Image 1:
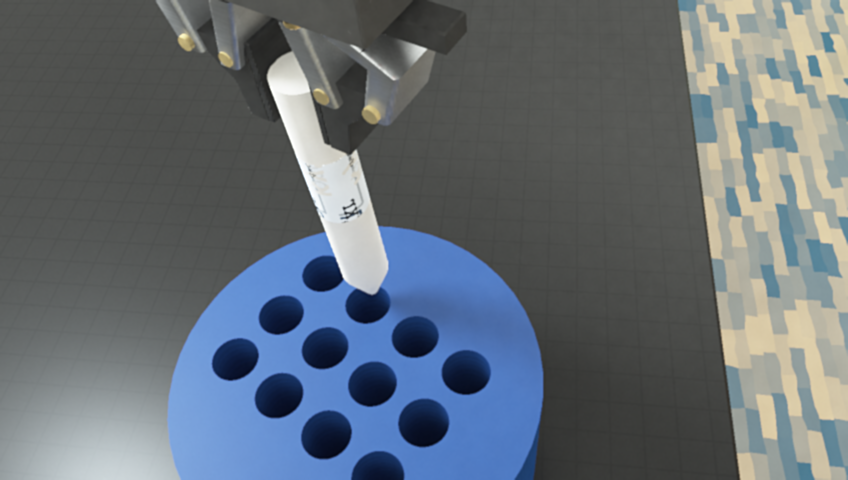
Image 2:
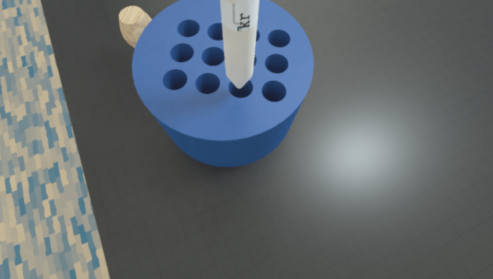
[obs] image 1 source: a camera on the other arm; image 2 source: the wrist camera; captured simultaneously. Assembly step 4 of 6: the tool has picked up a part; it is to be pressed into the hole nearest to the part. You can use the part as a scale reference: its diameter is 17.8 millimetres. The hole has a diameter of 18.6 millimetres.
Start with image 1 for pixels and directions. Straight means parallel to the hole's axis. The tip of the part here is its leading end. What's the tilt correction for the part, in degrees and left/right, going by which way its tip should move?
2° left
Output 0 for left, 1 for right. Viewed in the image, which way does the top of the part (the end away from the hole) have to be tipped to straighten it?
1
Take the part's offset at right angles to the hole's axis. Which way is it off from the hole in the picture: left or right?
Right
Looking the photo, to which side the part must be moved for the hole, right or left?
Left
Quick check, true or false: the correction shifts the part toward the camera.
True
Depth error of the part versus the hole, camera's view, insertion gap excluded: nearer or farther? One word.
farther
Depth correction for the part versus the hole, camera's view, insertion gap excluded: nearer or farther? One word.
nearer
